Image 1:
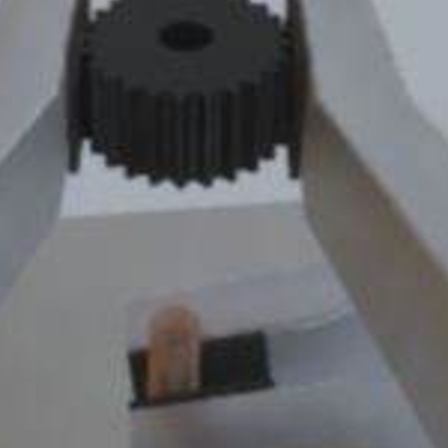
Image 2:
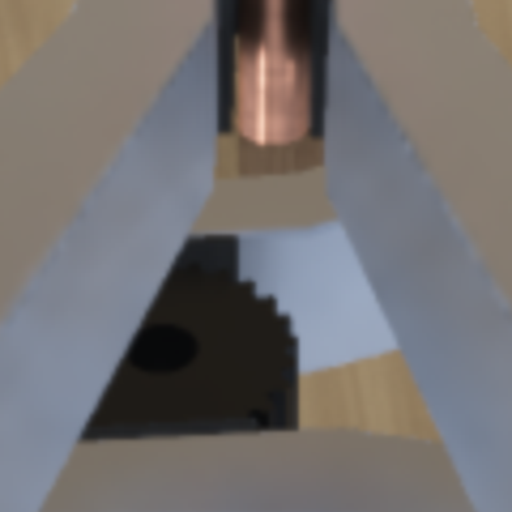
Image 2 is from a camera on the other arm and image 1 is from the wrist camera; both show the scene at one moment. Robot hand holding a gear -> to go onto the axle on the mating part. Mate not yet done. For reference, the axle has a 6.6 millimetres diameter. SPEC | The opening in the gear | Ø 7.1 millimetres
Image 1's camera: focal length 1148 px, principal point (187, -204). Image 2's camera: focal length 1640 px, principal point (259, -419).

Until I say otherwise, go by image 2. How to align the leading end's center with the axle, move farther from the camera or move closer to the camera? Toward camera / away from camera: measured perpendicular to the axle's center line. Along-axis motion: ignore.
farther
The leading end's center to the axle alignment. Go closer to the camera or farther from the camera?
farther
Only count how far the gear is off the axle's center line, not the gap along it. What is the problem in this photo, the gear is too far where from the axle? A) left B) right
A
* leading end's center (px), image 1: (185, 121)
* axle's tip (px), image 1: (175, 325)
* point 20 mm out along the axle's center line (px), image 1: (178, 194)
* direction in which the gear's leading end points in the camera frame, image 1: [0.00, 0.94, 0.34]
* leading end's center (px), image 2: (161, 348)
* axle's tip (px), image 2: (273, 124)
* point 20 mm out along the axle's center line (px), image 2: (270, 312)
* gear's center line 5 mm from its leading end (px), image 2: (162, 393)
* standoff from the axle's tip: 23.0 mm
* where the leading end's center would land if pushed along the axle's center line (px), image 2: (161, 131)
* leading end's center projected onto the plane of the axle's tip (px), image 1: (181, 265)
